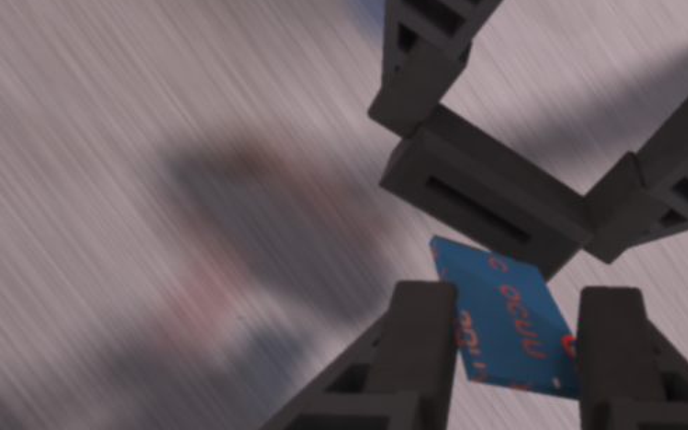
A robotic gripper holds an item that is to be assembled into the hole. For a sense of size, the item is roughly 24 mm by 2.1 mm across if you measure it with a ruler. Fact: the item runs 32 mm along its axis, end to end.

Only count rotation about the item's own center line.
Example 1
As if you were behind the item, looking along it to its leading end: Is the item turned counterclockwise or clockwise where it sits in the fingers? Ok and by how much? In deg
31° clockwise

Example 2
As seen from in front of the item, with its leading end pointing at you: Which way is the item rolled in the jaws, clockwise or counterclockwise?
Counterclockwise

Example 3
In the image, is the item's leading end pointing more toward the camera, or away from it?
Away
